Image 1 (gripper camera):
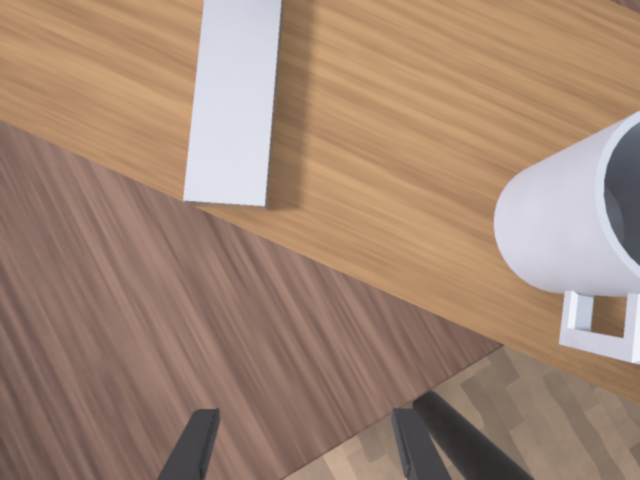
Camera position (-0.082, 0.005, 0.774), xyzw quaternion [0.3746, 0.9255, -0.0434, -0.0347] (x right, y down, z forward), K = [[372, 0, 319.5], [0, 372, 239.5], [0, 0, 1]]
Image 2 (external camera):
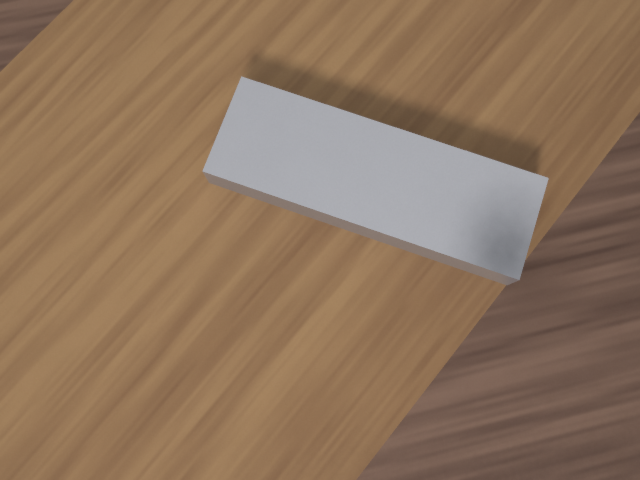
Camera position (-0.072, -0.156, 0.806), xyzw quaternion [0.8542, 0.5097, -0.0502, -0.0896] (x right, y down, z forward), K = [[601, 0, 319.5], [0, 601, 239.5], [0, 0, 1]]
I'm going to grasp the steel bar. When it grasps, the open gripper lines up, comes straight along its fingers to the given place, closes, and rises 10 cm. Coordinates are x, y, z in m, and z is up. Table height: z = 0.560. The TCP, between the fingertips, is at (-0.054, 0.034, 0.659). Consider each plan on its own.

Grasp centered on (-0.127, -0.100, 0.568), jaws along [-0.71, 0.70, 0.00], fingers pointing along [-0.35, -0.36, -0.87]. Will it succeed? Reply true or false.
true

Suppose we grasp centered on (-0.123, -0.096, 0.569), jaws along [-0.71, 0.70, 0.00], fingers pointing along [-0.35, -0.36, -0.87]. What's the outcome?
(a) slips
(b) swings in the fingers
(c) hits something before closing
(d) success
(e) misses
d

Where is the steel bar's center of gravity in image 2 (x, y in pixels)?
(373, 180)

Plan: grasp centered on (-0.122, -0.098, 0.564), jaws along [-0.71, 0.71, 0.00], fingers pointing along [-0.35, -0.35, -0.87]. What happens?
It's held firmly, and lifts cleanly.

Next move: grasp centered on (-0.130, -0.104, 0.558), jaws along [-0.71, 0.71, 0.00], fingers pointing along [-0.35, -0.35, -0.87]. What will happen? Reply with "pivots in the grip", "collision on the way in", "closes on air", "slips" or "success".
collision on the way in

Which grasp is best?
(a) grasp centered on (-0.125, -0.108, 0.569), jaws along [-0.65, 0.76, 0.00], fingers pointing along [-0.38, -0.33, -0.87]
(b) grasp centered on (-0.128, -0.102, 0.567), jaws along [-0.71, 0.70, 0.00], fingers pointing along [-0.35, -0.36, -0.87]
(b)
